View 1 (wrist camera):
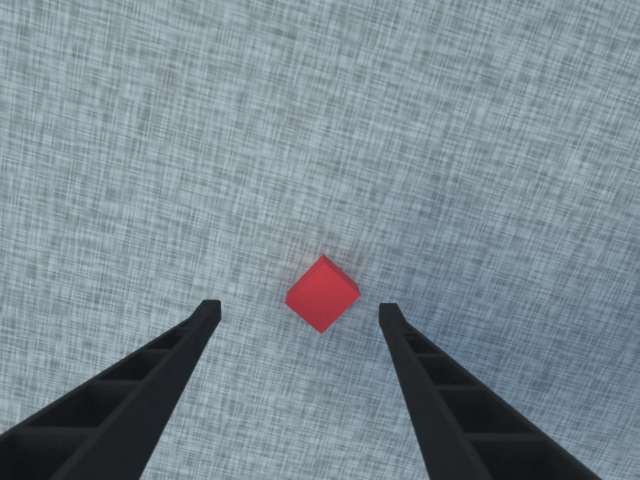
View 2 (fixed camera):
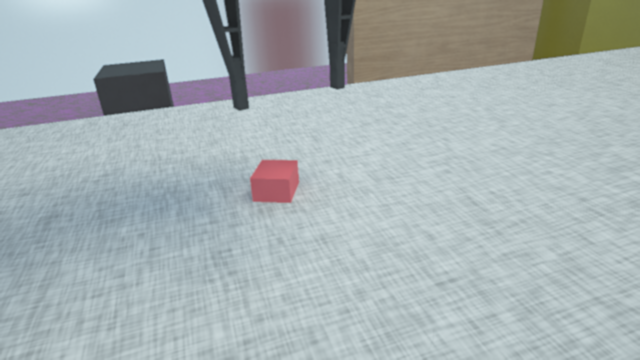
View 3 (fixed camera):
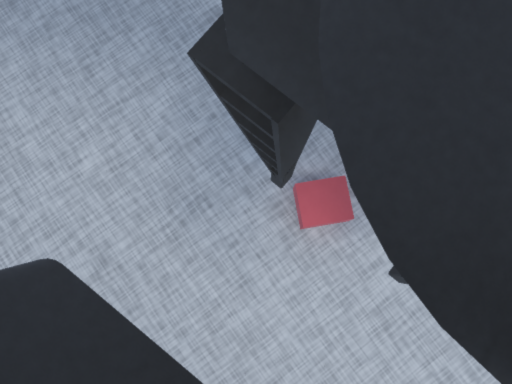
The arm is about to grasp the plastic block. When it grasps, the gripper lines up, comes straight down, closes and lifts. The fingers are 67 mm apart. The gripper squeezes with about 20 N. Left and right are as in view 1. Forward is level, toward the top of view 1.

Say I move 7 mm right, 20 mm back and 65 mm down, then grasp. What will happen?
It's held firmly, and lifts cleanly.

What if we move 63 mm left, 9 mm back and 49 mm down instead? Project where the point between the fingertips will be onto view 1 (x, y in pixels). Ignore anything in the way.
(192, 291)

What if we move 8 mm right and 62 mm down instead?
(317, 268)

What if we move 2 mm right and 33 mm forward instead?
(303, 235)

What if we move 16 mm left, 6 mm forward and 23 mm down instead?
(268, 280)
